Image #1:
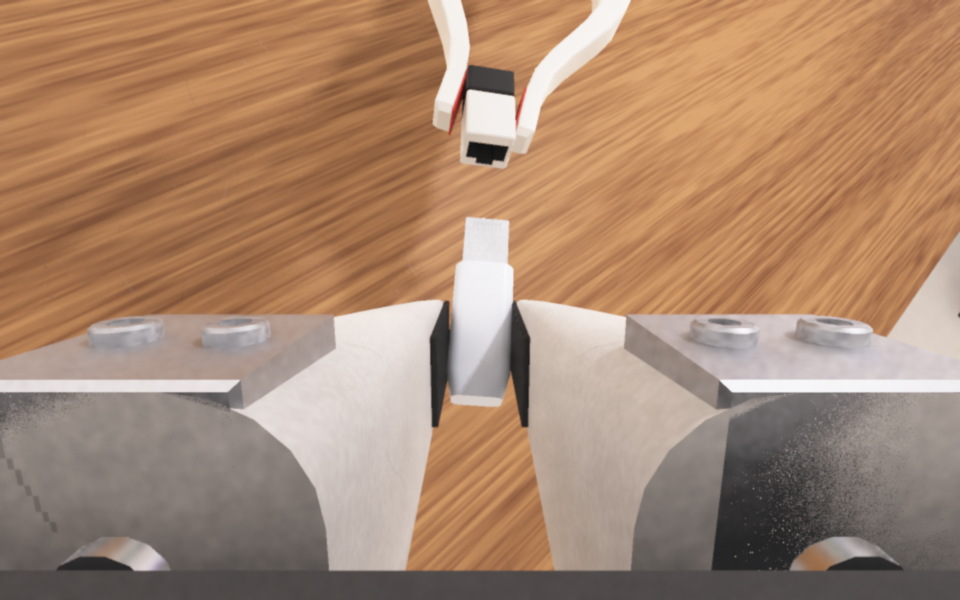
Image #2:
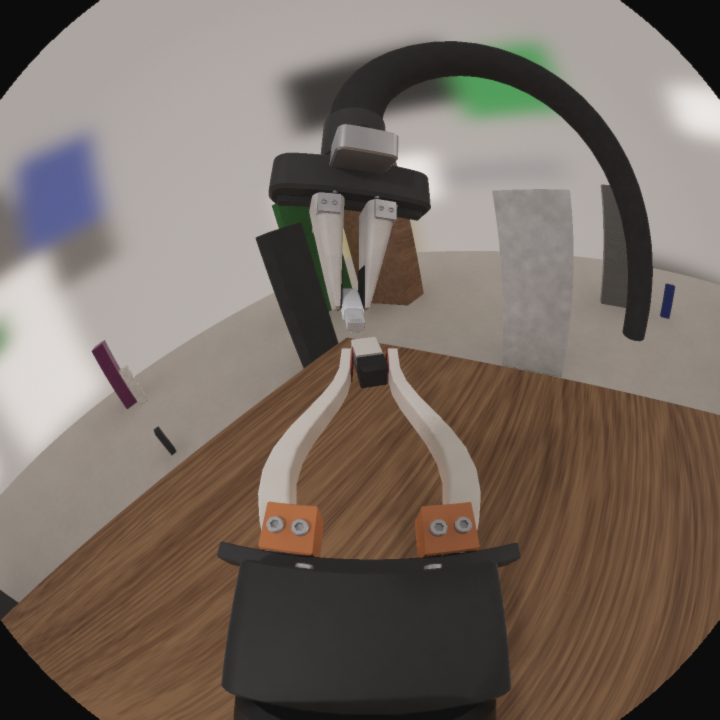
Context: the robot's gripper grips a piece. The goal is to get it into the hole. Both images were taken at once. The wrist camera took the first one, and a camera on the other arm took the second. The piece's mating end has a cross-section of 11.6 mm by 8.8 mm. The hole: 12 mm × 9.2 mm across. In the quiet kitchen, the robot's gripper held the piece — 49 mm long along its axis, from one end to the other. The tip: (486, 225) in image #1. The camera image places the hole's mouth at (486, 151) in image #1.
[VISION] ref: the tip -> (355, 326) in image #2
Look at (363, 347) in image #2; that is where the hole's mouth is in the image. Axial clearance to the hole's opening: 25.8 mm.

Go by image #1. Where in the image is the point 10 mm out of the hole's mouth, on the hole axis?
(486, 179)

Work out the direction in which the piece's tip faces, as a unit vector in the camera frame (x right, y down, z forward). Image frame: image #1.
[0.06, -0.90, 0.44]

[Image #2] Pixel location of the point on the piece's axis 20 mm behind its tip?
(352, 311)

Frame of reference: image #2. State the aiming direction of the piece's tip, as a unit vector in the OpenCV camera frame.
[0.14, 0.64, -0.75]

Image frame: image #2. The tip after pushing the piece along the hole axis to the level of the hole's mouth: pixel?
(363, 347)

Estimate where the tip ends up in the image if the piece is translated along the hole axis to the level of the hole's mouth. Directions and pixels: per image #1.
(487, 151)

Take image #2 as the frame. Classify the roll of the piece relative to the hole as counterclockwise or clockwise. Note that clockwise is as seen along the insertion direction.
Counterclockwise

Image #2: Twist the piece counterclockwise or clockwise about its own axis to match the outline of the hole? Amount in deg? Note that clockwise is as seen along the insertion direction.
6.4° clockwise

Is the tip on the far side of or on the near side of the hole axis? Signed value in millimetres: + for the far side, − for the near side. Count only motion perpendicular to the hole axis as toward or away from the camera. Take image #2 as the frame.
-0.1

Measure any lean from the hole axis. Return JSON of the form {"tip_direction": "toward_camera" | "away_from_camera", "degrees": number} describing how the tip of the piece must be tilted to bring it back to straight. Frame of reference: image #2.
{"tip_direction": "toward_camera", "degrees": 2.5}

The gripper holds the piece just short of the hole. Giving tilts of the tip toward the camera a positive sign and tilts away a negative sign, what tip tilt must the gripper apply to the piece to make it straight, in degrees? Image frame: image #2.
+2.5°
